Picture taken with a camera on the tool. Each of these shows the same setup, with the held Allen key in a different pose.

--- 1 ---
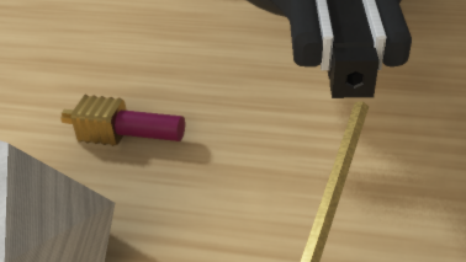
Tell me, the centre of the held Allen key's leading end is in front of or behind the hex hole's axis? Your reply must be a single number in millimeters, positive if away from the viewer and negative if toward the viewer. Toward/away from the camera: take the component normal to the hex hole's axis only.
0

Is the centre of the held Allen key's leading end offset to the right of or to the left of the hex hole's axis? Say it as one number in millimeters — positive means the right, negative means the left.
0
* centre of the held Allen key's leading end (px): (361, 106)
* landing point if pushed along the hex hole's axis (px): (355, 79)

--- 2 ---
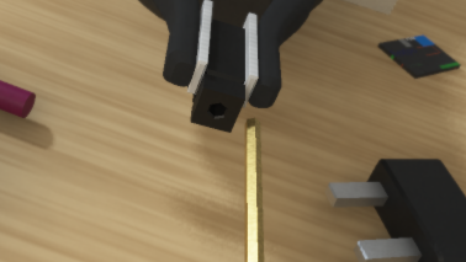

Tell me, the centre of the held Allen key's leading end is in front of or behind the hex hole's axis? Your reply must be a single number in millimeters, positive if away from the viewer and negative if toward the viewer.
3

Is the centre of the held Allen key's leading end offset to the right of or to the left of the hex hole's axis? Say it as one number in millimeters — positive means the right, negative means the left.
7
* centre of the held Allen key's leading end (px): (252, 122)
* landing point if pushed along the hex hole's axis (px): (252, 121)

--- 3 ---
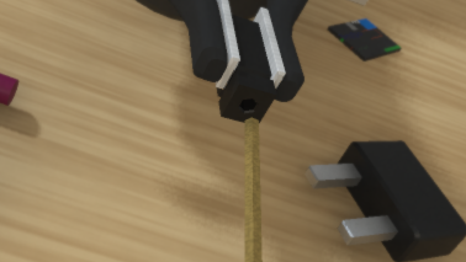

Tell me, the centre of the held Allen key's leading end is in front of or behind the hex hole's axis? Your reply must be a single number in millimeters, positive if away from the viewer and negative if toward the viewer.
0

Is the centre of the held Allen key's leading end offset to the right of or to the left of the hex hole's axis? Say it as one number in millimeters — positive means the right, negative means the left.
0
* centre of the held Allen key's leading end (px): (251, 122)
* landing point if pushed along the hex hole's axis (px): (248, 106)

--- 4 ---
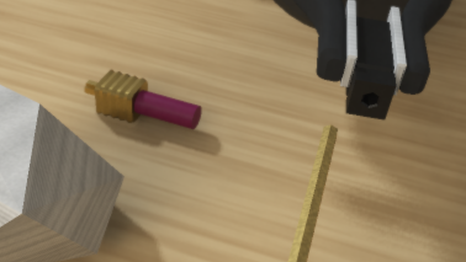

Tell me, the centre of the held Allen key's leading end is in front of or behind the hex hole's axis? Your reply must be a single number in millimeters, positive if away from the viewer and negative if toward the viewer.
-1

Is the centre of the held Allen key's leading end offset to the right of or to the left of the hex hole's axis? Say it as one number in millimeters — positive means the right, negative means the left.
-8
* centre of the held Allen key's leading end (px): (330, 130)
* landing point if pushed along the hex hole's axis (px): (331, 95)
